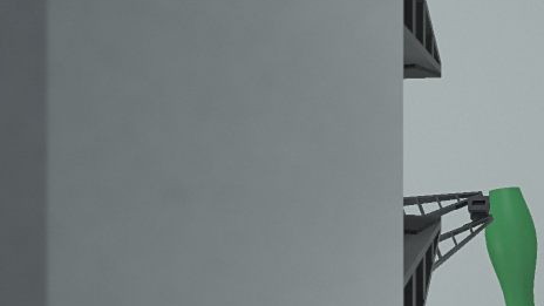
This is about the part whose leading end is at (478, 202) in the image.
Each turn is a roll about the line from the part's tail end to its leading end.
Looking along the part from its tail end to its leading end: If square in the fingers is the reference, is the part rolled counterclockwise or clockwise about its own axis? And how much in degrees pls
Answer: Counterclockwise, 19°
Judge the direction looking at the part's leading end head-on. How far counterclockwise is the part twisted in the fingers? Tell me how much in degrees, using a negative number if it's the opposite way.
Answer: -19
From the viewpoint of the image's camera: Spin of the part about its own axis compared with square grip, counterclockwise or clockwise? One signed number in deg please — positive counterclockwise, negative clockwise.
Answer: -19
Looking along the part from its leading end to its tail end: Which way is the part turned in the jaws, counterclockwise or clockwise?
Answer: Clockwise
